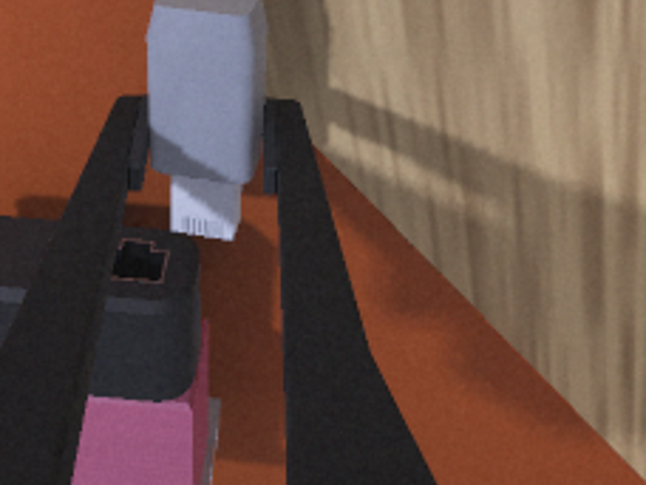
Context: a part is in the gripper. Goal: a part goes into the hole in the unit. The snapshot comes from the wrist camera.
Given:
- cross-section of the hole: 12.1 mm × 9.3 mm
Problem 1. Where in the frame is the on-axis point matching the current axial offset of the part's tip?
[129, 231]

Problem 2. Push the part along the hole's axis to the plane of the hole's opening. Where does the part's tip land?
[206, 257]

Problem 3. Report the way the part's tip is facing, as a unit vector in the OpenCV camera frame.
[-0.04, 0.89, 0.46]

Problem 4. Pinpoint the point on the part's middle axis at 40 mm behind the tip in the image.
[208, 36]

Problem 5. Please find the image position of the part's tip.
[206, 225]

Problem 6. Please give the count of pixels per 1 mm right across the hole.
5.3

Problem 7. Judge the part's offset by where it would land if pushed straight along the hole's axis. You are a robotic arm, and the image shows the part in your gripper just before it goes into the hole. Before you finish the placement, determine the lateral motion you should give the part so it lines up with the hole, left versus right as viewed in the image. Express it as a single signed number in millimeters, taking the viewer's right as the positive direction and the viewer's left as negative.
-14.3 mm

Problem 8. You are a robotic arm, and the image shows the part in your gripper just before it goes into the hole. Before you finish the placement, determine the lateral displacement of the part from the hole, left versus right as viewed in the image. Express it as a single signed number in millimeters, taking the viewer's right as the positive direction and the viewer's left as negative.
+14.3 mm

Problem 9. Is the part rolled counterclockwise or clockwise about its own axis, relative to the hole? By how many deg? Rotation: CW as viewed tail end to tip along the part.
clockwise, 7 degrees

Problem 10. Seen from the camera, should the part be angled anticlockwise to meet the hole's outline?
Yes

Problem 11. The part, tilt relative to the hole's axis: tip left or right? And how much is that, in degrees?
left, 1 degree

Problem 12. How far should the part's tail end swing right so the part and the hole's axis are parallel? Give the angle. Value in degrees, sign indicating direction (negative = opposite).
-1

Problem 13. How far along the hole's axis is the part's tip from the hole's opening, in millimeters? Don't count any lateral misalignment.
8.5 mm

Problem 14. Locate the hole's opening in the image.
[131, 264]

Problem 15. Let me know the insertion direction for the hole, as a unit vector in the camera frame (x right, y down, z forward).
[-0.03, 0.84, 0.54]

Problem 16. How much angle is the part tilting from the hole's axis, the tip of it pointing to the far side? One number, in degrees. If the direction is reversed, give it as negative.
-5

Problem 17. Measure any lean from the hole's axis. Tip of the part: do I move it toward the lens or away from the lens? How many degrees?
Away from the lens, 5°
